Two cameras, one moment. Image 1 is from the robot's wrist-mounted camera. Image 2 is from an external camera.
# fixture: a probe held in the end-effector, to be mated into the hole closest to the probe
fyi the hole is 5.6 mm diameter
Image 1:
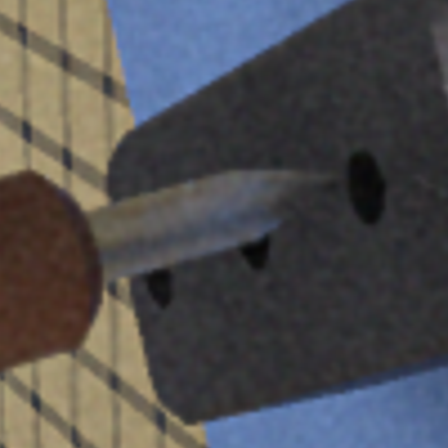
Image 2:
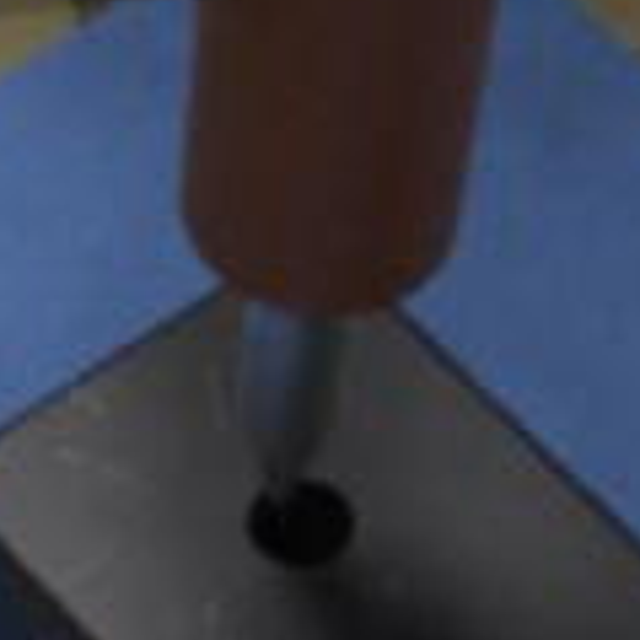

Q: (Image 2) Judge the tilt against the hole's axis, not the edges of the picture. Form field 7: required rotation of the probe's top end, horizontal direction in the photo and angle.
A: Left, 6°
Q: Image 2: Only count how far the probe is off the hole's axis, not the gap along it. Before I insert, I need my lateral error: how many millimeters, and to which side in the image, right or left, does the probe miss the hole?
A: 1.1 mm, left
